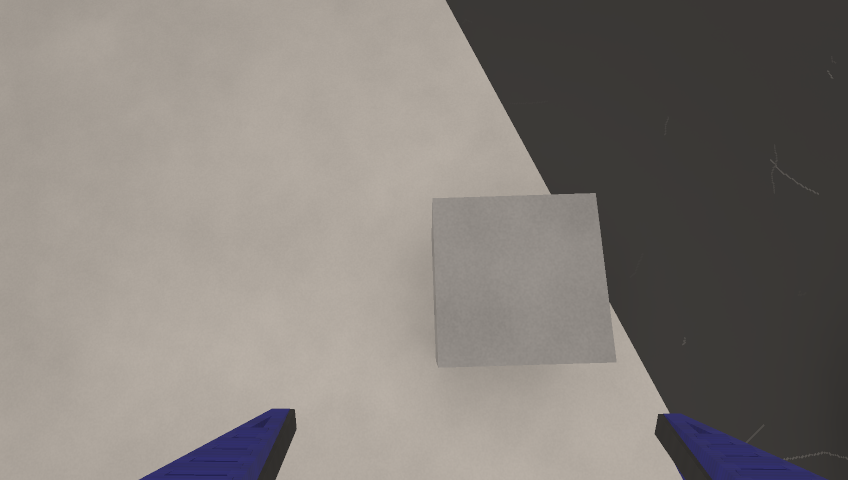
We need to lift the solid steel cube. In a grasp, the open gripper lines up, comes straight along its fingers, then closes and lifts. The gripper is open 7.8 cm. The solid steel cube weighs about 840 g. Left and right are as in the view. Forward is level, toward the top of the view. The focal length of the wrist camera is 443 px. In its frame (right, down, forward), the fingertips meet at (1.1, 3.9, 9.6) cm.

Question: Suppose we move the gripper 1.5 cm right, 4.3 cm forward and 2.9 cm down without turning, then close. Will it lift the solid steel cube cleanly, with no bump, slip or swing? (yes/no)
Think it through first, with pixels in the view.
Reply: Open fingertips: (381, 251) and (640, 253)
Their height above the table: 3.9 cm
Way in: clear.
The fingers overlap it by 1.1 cm from their tips.
Width at the pads: 4.7 cm
Once gripped, the pads press on it head-on.
Weight: about 840 g
Center of mass: (506, 287)
The pads can hold that.
Answer: yes

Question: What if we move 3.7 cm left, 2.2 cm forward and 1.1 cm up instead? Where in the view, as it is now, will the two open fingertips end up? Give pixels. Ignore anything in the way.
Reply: (112, 315) and (489, 319)

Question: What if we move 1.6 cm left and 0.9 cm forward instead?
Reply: (227, 377) and (578, 382)

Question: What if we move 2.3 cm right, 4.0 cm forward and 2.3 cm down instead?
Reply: (406, 256) and (678, 258)

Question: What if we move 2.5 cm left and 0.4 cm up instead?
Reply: (170, 421) and (544, 426)

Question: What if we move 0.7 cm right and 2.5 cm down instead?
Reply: (349, 403) and (637, 407)

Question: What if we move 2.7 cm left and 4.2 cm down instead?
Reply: (250, 396) and (501, 399)

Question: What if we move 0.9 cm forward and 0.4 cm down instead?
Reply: (303, 374) and (642, 378)
